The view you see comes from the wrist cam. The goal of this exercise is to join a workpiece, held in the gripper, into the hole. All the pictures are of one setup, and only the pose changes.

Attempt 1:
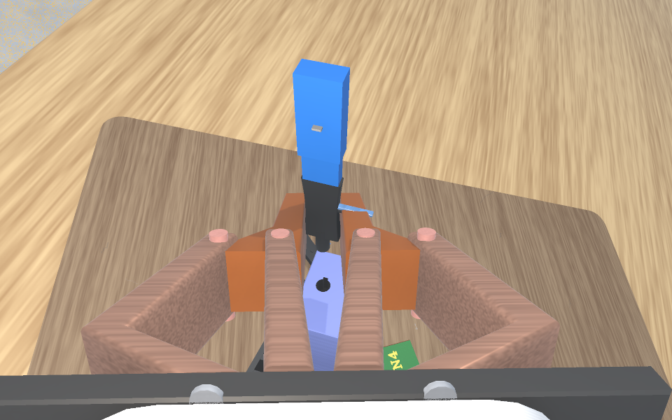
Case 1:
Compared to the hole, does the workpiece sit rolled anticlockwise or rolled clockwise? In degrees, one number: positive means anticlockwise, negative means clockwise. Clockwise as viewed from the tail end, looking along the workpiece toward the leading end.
0.0
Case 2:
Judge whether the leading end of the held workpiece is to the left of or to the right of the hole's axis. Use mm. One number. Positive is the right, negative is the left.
0.0
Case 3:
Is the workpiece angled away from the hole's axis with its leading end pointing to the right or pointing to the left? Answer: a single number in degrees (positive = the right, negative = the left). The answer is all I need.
0.0
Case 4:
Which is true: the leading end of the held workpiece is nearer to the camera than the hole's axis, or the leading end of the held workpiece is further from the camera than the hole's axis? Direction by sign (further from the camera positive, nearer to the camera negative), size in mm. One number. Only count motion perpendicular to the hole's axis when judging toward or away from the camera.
-0.2

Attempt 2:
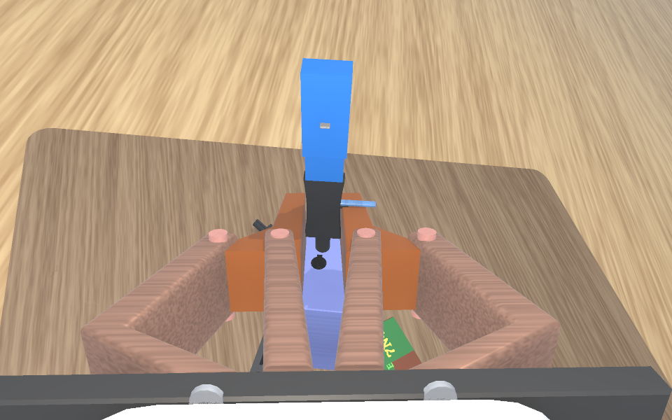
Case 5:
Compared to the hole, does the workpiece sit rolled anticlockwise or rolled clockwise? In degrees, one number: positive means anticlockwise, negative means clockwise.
2.6
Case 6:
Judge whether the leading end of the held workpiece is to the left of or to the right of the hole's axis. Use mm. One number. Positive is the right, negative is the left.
1.3
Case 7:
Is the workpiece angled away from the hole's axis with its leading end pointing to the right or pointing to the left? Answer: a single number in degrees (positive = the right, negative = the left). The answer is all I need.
-0.6
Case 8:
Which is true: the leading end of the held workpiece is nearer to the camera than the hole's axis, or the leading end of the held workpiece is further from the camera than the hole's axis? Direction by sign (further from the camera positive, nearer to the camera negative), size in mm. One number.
-0.8

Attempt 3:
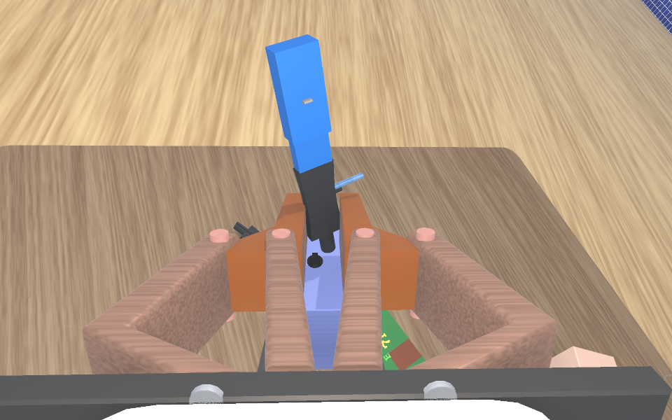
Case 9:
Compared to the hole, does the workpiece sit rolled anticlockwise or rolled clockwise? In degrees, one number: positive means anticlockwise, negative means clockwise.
27.9
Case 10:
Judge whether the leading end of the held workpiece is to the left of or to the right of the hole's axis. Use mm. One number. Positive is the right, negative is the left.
4.4
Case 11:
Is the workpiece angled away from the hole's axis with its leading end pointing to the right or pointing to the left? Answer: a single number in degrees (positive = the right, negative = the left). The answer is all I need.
7.6
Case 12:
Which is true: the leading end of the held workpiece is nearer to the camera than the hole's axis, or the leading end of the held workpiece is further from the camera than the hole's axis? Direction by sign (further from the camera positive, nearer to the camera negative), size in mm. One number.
0.6
